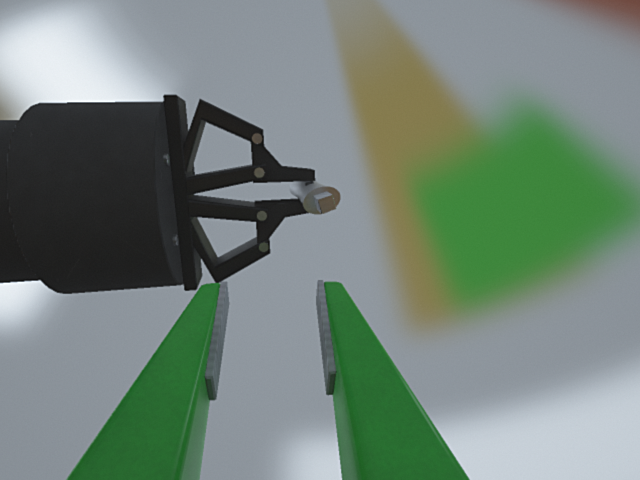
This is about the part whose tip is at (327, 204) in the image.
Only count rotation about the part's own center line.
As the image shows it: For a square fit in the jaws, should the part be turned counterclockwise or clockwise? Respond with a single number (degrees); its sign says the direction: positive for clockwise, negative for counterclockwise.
16
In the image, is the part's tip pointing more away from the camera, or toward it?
toward
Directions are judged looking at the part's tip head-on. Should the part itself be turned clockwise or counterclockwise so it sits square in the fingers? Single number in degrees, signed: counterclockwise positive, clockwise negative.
-16
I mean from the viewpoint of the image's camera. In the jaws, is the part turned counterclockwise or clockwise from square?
counterclockwise
